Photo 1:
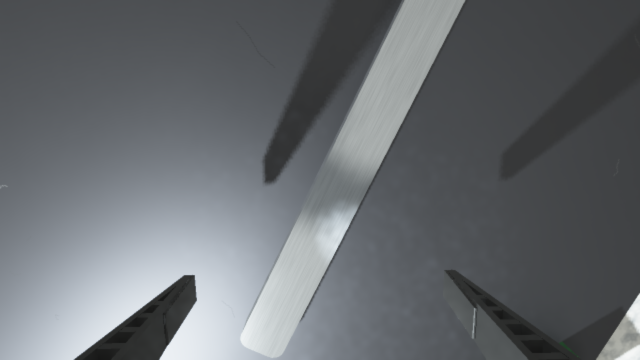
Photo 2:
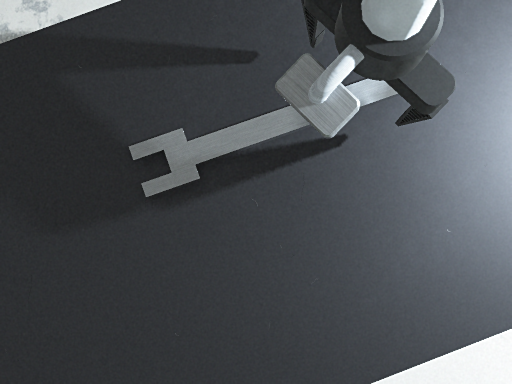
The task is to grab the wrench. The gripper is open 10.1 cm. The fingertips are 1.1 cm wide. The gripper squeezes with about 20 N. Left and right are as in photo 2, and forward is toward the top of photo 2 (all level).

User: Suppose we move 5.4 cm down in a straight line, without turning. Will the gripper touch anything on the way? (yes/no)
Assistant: yes
